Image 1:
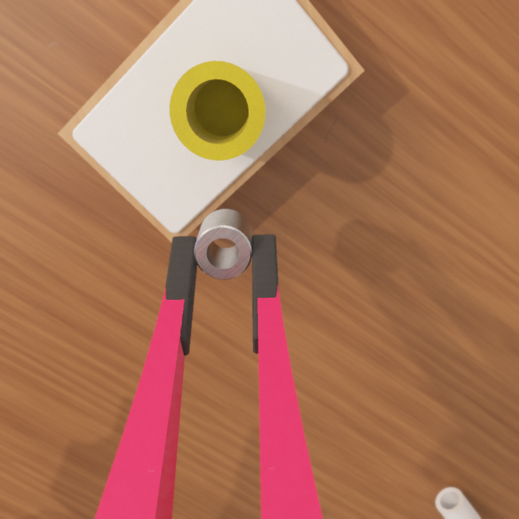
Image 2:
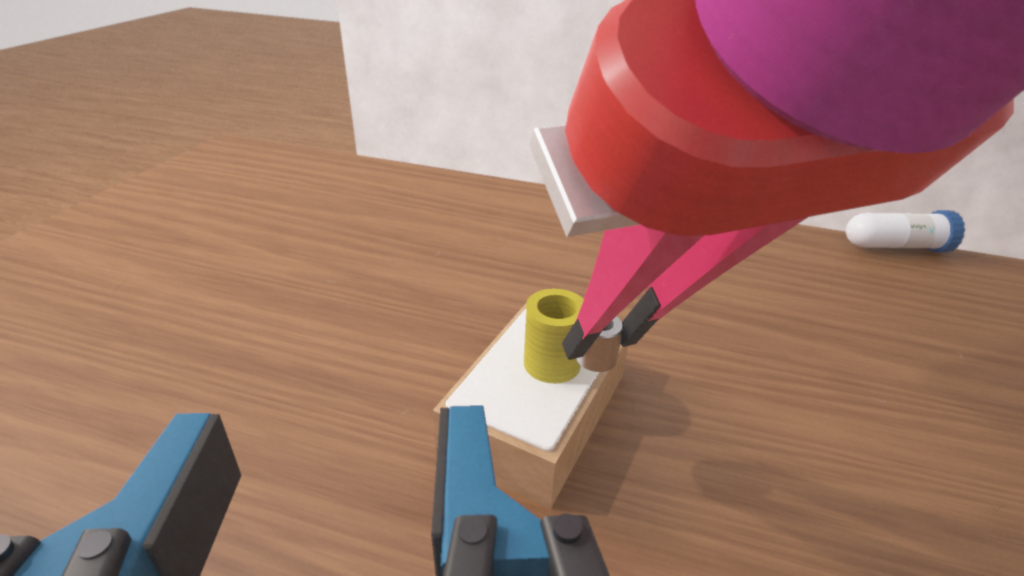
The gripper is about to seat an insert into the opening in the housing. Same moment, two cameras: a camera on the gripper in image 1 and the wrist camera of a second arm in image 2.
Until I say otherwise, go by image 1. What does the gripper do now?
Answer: Shift the insert 2 mm left and 35 mm up in the image. Then guide it straight in.
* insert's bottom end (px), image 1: [226, 234]
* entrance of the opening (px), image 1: [217, 112]
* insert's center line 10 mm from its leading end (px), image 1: [224, 245]
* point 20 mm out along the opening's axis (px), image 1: [211, 117]
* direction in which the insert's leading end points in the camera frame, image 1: [-0.01, -0.35, 0.94]
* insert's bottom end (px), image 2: [596, 357]
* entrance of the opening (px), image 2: [557, 306]
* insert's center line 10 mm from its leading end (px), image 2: [599, 338]
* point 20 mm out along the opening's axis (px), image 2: [560, 267]
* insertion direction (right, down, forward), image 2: [-0.03, 0.82, 0.57]
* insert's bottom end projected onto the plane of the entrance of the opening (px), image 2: [596, 358]
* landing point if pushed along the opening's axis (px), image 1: [226, 234]

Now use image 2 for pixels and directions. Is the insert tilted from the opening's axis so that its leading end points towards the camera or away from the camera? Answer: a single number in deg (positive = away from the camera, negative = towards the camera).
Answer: 0

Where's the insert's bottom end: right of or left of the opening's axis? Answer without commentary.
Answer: right
